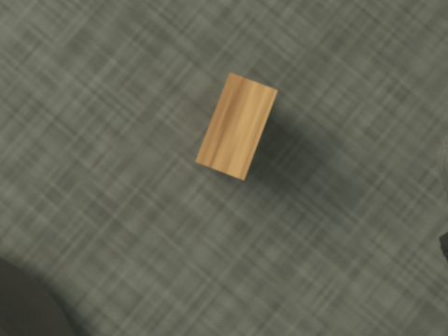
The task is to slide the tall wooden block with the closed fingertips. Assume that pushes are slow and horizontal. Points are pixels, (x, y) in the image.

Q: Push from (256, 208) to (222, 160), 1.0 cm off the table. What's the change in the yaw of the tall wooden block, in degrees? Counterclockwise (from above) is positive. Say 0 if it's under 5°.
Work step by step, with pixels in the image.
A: In the image, it goes mostly up.
The center of mass is at (235, 129).
The push's line passes left of the center of mass.
Pushing up, left of the center of mass, turns it clockwise.
Answer: -22
